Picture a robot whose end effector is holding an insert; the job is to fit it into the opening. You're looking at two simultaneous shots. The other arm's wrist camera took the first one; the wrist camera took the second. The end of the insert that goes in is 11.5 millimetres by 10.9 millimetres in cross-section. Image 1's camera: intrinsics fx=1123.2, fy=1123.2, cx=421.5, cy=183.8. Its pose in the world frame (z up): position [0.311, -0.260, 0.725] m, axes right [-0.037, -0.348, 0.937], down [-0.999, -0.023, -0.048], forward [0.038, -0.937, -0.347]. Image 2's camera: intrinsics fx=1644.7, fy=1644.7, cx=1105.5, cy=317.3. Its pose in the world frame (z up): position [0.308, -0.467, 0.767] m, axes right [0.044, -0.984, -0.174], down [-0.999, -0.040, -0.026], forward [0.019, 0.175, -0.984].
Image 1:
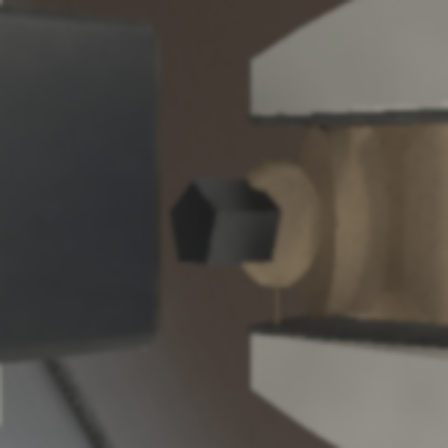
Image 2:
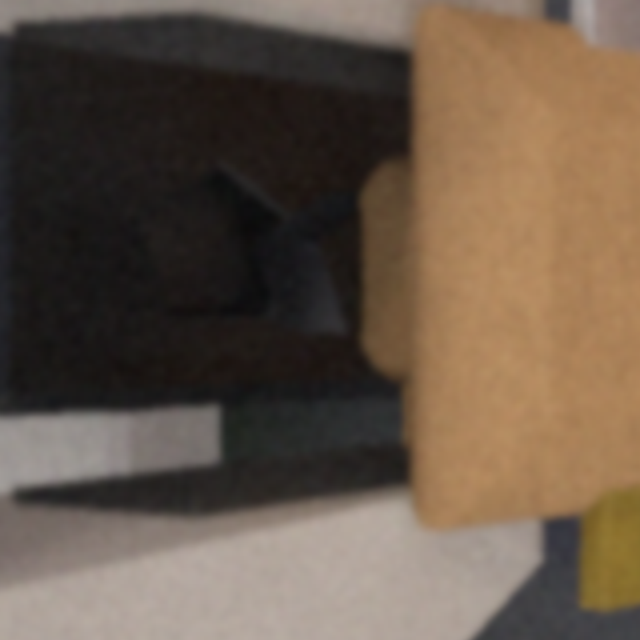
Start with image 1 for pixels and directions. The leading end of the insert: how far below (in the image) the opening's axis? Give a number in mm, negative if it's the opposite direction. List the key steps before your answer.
Leading end at x=192, y=226, opening at x=89, y=217
Gap along the axis ≈ 14.5 mm
Pushed straight in, it lands at x=86, y=229
Its miss has a component of 11.5 px toward the bottom of the picture
Scale that way ≈ 8.54 px/mm
Offset = 11.5 / 8.54 = 1.3 mm
Final answer: 1.3
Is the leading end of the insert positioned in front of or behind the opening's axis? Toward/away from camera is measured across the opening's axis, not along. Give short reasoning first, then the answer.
Image 1: leading end at x=192, y=226, opening at x=89, y=217
Image 2: leading end at x=322, y=267, opening at x=222, y=249
Let g be the gap along the axis, d the offset away from image 1's camera, and s the offset downward in image 1
s ≈ 1.3 mm
In image 1 it looks 12.5 mm out along the axis: 0.89 g - 0.46 d = 12.5
In image 2 it looks 7.0 mm out along the axis: 0.44 g + 0.9 d - 0.05 s = 7.0
Solving: g = 14.5 mm, d = 0.8 mm
Final answer: behind
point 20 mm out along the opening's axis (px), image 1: x=232, y=214
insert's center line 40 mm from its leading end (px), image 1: x=420, y=219
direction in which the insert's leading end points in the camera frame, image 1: [-0.72, 0.00, -0.69]
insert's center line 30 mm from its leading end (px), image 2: x=553, y=270
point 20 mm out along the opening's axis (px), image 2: x=351, y=250
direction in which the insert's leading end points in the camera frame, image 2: [-0.81, -0.02, 0.58]
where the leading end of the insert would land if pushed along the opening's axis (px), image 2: x=232, y=266
